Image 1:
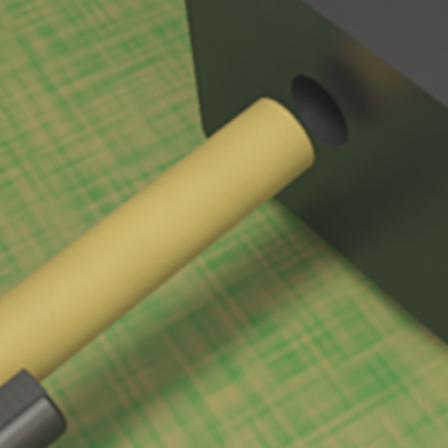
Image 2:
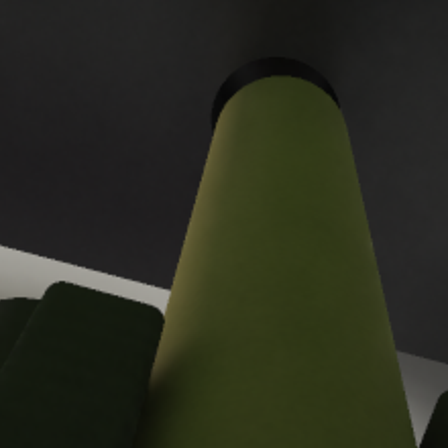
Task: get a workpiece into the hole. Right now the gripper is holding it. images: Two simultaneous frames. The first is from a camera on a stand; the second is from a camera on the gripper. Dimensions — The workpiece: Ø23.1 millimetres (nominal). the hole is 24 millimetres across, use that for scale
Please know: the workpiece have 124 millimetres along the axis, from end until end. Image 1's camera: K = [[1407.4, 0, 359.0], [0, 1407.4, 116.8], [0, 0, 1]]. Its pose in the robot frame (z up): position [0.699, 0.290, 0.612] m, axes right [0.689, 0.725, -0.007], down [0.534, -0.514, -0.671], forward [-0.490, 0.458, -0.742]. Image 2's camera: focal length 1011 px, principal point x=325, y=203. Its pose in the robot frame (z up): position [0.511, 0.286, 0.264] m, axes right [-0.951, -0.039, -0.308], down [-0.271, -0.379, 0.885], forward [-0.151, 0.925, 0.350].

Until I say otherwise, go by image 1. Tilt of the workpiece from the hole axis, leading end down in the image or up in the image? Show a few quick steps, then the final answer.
Leading end at x=284, y=132
50 mm back along its center line: x=146, y=241
If it were straight, that would be at x=141, y=232
The difference has a component of 10.2 px down in the image
At about 3.81 px/mm, that's 10.2 / 3.81 = 2.7 mm
Its rear end leans asin(2.7 / 50) = 3° that way, so its leading end points up in the image
Final answer: Up
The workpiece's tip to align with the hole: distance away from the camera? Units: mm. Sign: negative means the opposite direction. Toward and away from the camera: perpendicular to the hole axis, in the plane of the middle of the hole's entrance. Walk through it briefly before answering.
Image 1: leading end at x=284, y=132, hole at x=319, y=111
Image 2: leading end at x=281, y=141, hole at x=276, y=120
Let g be the gap along the axis, d the offset away from image 1's camera, and s the offset downward in image 1
s ≈ -0.6 mm
In image 1 it looks 11.2 mm out along the axis: 0.9 g + 0.44 d = 11.2
In image 2 it looks 1.0 mm across the axis (right is positive): 0.77 d - 0.63 s = 1.0
Solving: g = 12.0 mm, d = 0.8 mm
Final answer: -0.8
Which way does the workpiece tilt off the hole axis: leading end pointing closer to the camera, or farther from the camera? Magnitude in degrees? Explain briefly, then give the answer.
Leading end at x=284, y=132
50 mm back along its center line: x=146, y=241
If it were straight, that would be at x=141, y=232
The difference has a component of 2.1 px farther from the camera
At about 1.15 px/mm, that's 2.1 / 1.15 = 1.8 mm
Its rear end leans asin(1.8 / 50) = 2° that way, so its leading end points closer to the camera
Final answer: 2 degrees closer
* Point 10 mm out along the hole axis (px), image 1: x=292, y=129
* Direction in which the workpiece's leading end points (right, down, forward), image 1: [0.71, -0.57, 0.42]
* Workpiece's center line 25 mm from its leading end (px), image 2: x=280, y=185
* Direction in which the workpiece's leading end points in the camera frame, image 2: [-0.03, -0.32, 0.95]
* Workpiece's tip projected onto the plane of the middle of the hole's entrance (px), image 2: x=281, y=120
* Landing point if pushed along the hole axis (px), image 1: x=317, y=110
